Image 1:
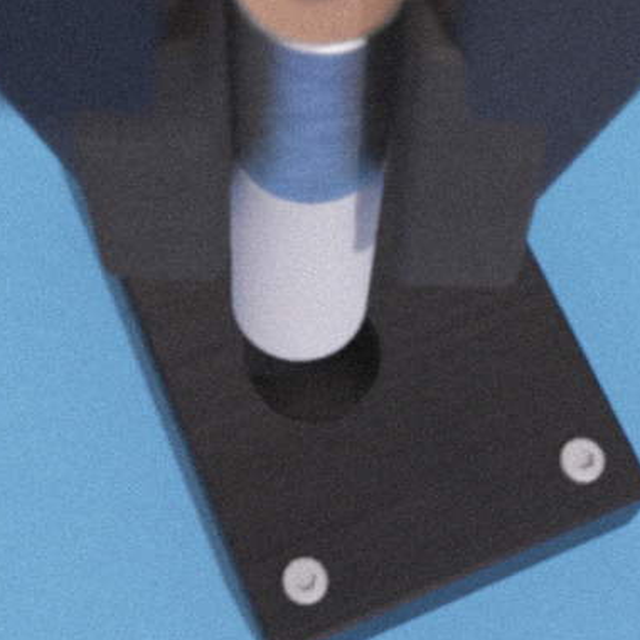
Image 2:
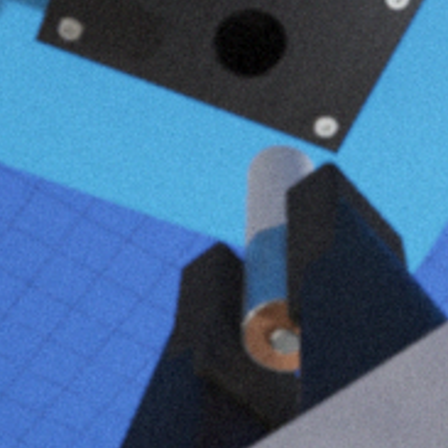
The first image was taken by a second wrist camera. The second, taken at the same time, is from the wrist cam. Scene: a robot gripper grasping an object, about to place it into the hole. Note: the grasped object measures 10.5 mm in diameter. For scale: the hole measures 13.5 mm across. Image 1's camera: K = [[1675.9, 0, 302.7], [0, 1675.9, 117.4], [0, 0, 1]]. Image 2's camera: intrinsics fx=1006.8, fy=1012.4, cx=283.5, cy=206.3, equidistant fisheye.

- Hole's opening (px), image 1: (313, 352)

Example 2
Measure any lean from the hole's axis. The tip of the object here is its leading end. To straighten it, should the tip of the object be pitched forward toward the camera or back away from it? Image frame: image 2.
The tip should be pitched forward toward the camera.
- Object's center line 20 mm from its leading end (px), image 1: (306, 177)

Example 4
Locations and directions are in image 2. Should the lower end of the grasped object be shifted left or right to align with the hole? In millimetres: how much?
3 mm left

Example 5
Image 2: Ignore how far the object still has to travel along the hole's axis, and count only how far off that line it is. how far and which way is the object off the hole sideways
3 mm right

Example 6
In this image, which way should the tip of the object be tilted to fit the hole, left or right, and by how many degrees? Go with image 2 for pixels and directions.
Left, 2.6 degrees

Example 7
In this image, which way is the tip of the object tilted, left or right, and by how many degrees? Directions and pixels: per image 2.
Right, 2.6 degrees
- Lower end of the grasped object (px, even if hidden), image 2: (280, 174)
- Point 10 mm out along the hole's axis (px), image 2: (252, 68)
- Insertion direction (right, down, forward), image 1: [0.00, 0.41, 0.91]
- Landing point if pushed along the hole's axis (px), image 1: (299, 415)
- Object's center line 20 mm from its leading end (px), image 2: (282, 237)
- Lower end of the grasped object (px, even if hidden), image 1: (299, 300)
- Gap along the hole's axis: 36 mm
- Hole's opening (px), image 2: (250, 44)

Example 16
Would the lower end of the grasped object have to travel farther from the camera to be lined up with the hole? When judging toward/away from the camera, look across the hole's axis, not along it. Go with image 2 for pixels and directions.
No

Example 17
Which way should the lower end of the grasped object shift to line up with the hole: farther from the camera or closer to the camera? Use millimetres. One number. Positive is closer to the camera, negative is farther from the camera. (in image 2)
6
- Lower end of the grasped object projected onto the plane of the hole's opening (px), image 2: (267, 71)
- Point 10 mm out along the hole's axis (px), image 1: (314, 322)

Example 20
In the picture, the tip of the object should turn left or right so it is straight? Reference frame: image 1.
right

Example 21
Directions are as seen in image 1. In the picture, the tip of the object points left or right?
left
